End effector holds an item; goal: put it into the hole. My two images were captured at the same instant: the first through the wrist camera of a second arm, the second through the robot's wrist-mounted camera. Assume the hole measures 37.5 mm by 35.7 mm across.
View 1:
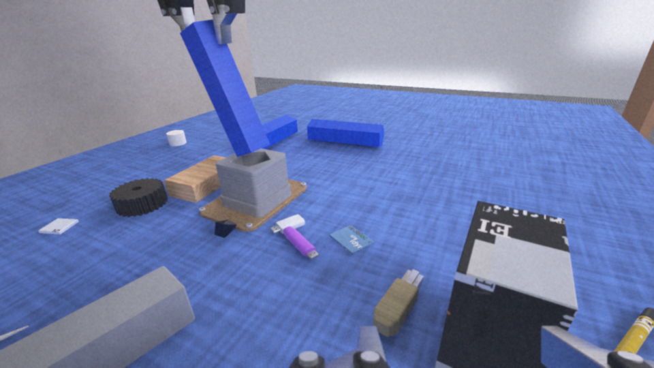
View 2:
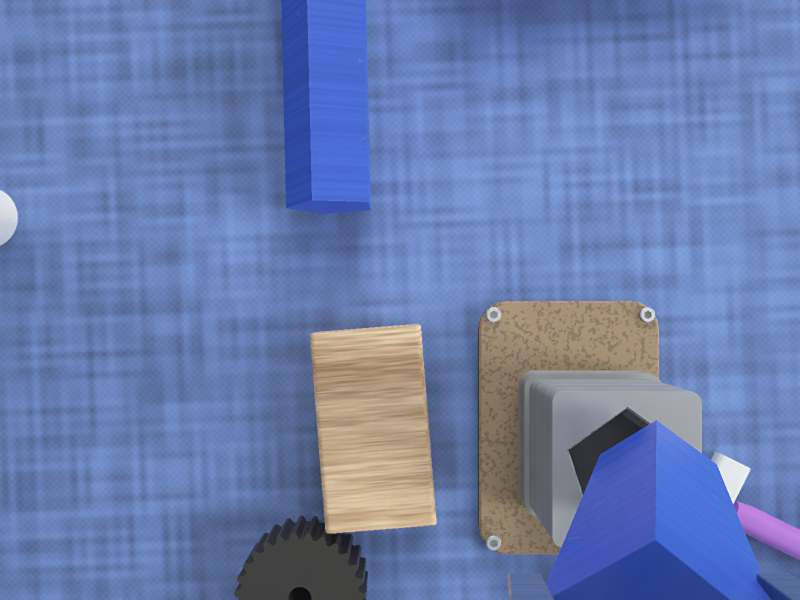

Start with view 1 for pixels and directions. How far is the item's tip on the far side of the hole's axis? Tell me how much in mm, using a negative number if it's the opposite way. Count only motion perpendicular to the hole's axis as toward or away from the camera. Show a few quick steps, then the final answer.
View 1: tip at (254, 150), hole at (251, 158)
View 2: tip at (656, 477), hole at (627, 469)
Let g be the gap along the axis, d the offset away from view 1's camera, and s the offset to the right in view 1
s ≈ 4.2 mm
In view 1 it looks 7.2 mm out along the axis: 0.93 g + 0.37 d = 7.2
In view 2 it looks 7.9 mm out along the axis: 0.41 g - 0.9 d + 0.15 s = 7.9
Solving: g = 9.3 mm, d = -3.9 mm
Final answer: -3.9
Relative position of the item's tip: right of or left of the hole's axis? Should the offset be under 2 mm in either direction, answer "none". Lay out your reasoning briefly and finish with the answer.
Tip at (254, 150), hole at (251, 158)
Gap along the axis ≈ 9.3 mm
Pushed straight in, it lands at (255, 159)
Its miss has a component of 4.5 px right
Scale that way ≈ 1.06 px/mm
Offset = 4.5 / 1.06 = 4.2 mm
Final answer: Right
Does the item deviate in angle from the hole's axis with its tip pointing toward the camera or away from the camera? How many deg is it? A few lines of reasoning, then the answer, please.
If it were straight, the item would be seen about 70° from end-on
It's seen about 87° from end-on
Its rear end leans 87 - 70 = 17° away from the camera, so its tip points toward the camera
Final answer: 17° toward
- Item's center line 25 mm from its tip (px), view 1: (243, 125)
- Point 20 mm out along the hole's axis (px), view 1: (248, 138)
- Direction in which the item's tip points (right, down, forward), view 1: [0.35, 0.90, 0.27]
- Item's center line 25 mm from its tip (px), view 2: (656, 498)
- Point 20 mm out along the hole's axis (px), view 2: (652, 487)
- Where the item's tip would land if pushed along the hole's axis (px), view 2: (644, 469)
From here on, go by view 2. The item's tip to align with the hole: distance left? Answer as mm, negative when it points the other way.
5.7
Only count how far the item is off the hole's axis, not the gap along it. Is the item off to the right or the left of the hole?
It's off to the right.
